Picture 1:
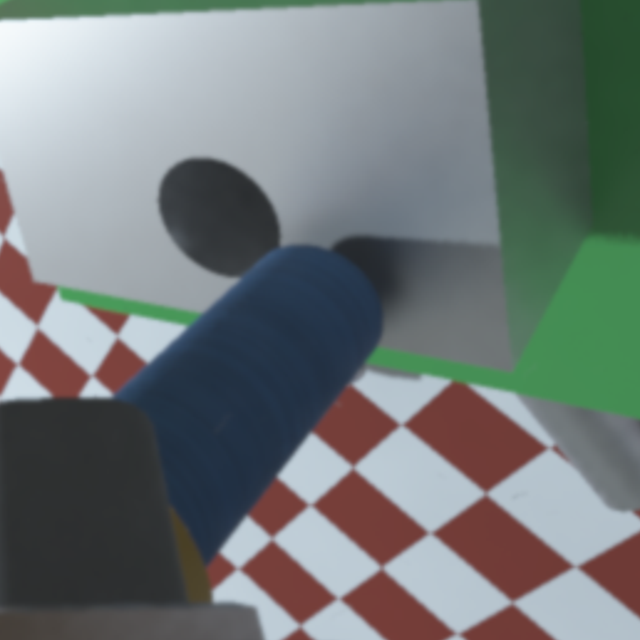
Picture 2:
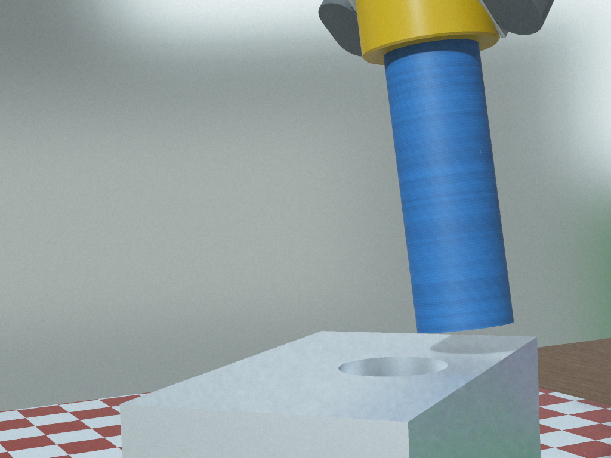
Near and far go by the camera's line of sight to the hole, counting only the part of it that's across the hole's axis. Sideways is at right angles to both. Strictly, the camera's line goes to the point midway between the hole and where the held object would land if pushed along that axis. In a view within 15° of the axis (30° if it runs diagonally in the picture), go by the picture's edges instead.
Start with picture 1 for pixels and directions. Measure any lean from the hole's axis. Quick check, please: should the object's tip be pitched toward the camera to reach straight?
Yes

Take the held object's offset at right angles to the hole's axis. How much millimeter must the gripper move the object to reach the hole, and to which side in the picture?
20.0 mm to the left

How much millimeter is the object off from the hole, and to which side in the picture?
20.0 mm to the right

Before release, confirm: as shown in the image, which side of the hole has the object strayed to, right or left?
Right
